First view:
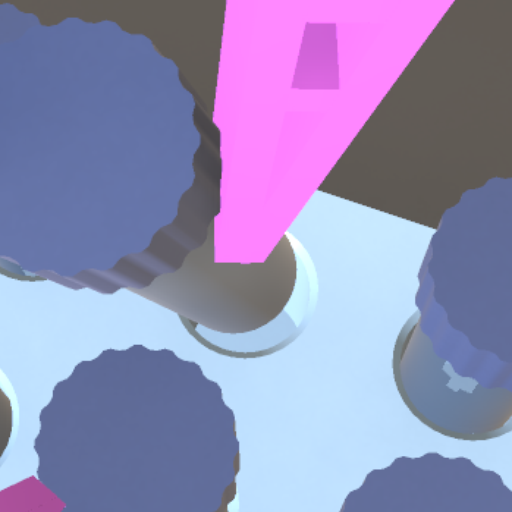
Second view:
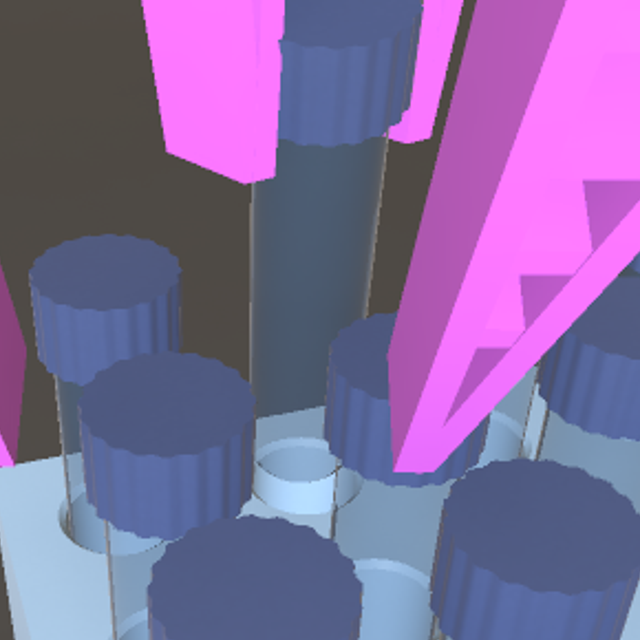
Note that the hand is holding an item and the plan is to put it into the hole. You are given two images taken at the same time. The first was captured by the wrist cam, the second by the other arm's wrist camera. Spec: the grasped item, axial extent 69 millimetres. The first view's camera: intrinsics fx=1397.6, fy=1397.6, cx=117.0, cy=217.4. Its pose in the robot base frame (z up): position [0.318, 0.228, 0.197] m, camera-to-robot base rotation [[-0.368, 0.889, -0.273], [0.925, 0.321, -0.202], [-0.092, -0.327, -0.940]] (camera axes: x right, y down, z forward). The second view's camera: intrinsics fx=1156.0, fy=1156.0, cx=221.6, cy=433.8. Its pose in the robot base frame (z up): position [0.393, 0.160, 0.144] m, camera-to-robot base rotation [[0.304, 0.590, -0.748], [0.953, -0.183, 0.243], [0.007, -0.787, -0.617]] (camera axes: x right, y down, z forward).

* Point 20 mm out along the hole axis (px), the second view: [311, 360]

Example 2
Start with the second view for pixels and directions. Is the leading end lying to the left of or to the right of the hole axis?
Left

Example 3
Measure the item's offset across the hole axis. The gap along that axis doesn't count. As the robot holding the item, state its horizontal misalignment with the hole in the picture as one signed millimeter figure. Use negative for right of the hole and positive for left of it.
+0.9 mm

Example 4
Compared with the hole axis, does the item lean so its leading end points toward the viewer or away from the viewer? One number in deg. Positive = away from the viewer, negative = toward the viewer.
+13

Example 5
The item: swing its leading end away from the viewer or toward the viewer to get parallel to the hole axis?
Toward
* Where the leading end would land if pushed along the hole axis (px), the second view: [297, 476]
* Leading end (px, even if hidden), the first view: [235, 271]
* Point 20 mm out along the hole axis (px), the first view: [243, 234]

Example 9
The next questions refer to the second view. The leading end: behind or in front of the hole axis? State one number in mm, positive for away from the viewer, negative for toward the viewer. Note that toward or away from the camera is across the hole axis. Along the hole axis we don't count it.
-0.6
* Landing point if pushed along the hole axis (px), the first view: [235, 285]
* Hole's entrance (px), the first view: [244, 287]
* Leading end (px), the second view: [299, 445]
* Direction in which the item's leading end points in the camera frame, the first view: [0.24, 0.16, 0.96]
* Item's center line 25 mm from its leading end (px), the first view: [193, 239]
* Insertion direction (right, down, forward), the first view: [0.09, 0.33, 0.94]
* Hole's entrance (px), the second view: [304, 474]
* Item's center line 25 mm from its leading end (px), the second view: [307, 321]

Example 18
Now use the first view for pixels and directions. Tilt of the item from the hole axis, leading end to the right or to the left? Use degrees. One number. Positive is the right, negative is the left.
+9

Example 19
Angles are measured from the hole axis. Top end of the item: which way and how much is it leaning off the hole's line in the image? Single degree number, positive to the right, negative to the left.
-9°
